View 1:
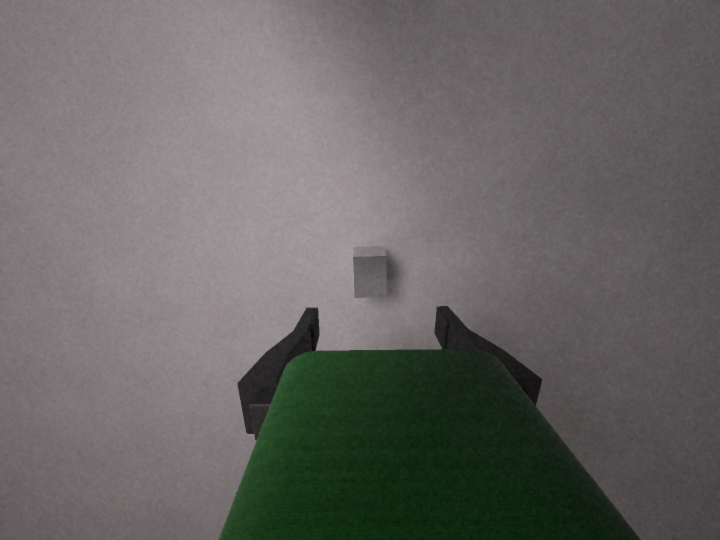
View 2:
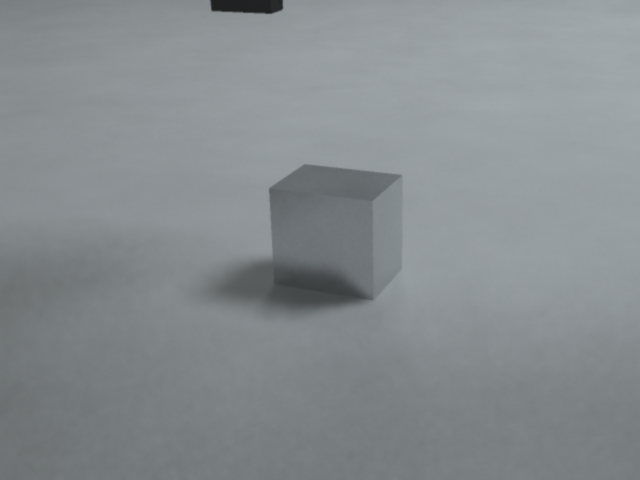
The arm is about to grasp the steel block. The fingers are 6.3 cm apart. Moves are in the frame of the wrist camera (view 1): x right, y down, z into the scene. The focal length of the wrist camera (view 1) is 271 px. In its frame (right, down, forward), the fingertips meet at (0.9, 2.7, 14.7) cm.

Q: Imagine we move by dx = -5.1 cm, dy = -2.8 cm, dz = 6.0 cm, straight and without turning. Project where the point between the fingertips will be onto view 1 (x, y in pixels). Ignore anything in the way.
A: (305, 268)

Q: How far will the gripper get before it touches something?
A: About 6.8 cm
